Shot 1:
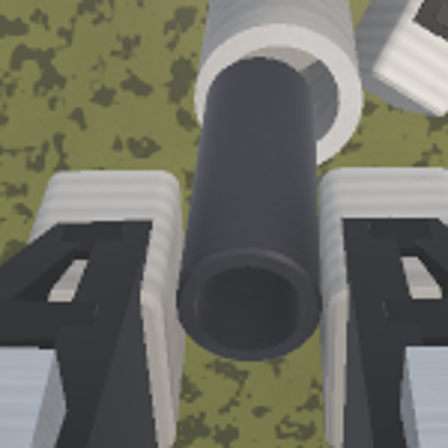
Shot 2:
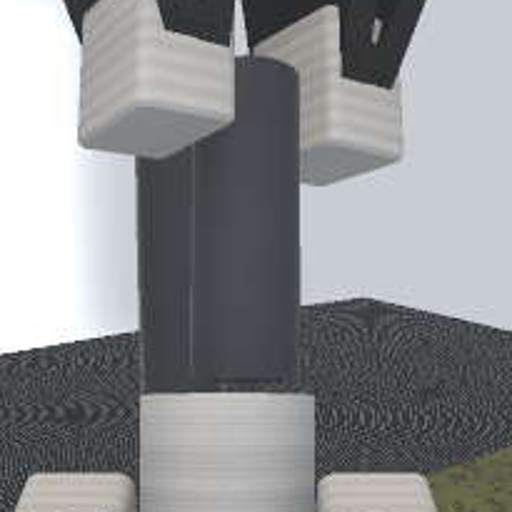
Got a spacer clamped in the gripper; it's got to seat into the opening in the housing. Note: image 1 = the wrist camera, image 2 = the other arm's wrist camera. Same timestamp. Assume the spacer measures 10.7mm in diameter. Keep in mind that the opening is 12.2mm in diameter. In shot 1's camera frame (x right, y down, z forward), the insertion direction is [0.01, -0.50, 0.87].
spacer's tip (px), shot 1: [259, 106]
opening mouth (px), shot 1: [278, 101]
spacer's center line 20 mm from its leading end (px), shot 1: [253, 221]
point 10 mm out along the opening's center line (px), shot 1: [278, 152]
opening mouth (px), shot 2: [227, 395]
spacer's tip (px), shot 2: [244, 380]
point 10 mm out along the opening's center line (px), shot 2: [227, 292]
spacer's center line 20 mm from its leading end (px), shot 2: [246, 180]
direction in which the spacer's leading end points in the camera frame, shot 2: [-0.01, 1.00, 0.03]
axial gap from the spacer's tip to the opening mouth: 1 mm
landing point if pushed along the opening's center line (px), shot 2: [244, 395]
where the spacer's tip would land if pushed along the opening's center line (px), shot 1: [260, 99]
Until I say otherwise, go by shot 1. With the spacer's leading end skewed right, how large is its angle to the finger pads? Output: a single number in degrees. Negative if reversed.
1
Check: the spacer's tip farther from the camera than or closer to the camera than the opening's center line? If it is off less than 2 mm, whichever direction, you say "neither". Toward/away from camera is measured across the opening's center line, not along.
neither
